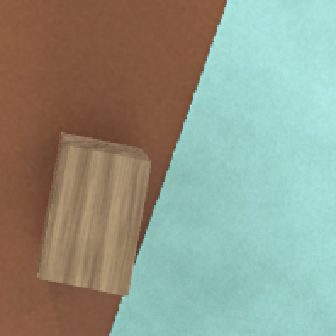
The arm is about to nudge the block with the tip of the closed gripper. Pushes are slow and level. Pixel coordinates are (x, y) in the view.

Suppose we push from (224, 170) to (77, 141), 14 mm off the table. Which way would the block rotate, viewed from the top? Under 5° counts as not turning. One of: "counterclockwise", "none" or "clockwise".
counterclockwise
